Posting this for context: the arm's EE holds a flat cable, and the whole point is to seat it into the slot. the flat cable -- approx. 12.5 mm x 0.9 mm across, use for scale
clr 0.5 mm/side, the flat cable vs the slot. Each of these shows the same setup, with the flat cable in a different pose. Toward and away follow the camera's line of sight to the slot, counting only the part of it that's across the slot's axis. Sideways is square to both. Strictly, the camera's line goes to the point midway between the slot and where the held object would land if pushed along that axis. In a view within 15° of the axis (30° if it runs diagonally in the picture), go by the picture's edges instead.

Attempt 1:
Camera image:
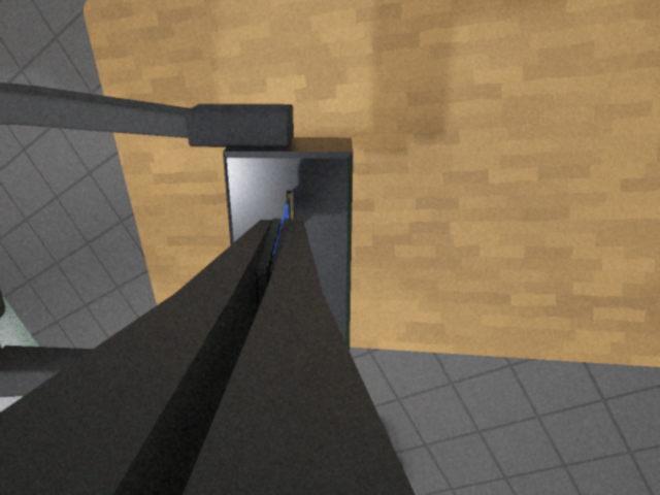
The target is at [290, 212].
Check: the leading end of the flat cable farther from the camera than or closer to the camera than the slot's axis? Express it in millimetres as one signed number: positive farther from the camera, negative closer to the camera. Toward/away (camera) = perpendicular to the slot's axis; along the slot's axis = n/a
0.0
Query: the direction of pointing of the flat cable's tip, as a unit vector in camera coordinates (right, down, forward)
[0.01, -0.40, 0.92]

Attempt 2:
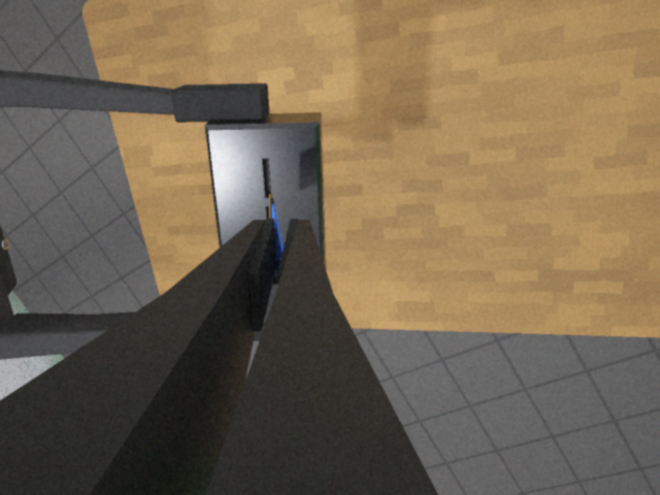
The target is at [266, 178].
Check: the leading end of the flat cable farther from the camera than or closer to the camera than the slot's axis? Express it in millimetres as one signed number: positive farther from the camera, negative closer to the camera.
+2.2
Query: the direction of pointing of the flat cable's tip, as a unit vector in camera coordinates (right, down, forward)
[-0.17, -0.39, 0.91]

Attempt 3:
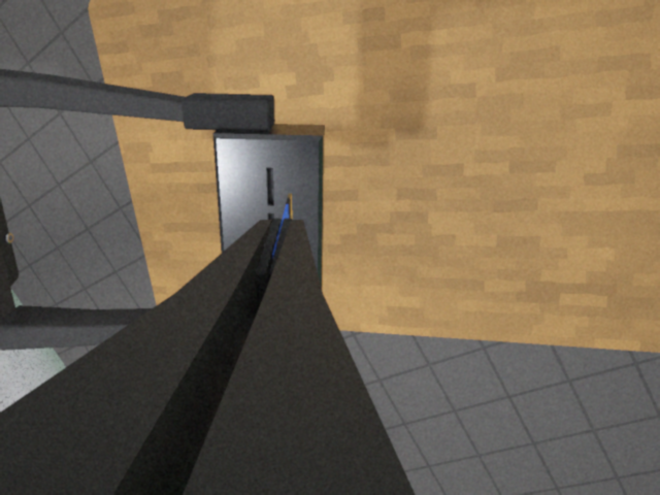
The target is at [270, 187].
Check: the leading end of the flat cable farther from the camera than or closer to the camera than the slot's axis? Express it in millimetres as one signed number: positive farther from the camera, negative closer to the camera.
-3.9
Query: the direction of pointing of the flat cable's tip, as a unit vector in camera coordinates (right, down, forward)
[0.01, -0.40, 0.92]

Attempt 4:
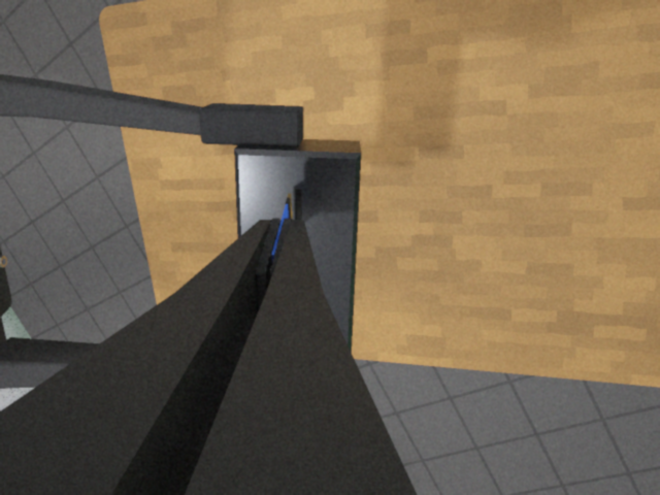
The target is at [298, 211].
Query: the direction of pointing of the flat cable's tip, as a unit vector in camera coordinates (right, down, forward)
[0.01, -0.40, 0.92]

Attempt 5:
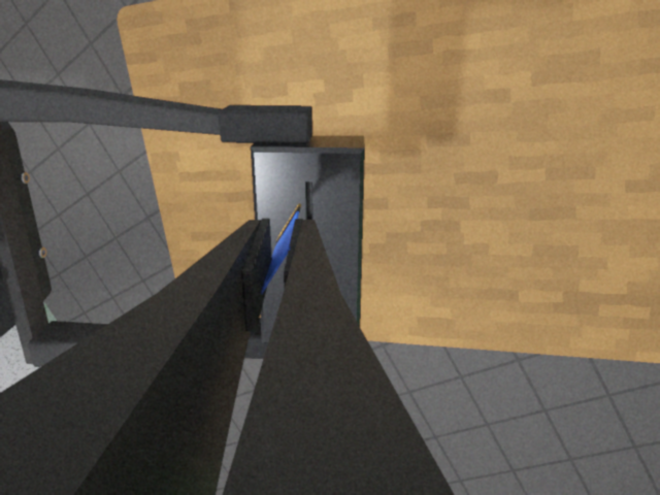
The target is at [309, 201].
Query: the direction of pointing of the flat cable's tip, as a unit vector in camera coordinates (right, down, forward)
[0.00, -0.30, 0.95]

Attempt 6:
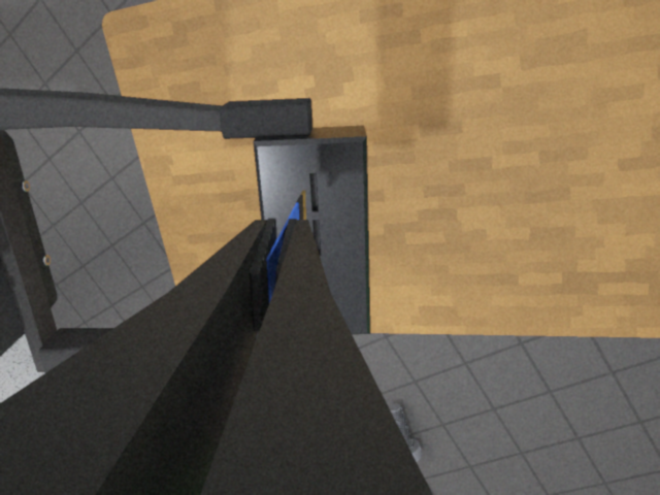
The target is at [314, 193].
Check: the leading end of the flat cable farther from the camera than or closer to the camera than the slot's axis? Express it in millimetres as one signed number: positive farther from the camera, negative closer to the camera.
-1.7
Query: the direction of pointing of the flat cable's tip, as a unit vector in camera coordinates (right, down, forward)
[0.13, -0.44, 0.89]

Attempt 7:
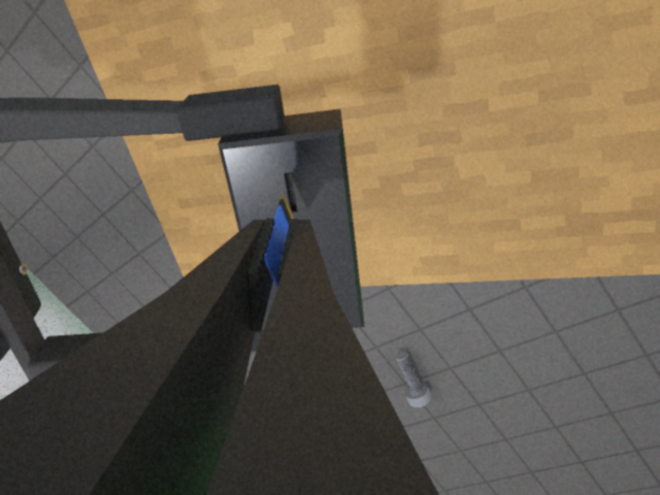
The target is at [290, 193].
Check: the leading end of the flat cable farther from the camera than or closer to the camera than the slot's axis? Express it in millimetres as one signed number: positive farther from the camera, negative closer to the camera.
+2.0
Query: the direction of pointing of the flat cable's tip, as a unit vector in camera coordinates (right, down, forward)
[0.01, -0.40, 0.92]
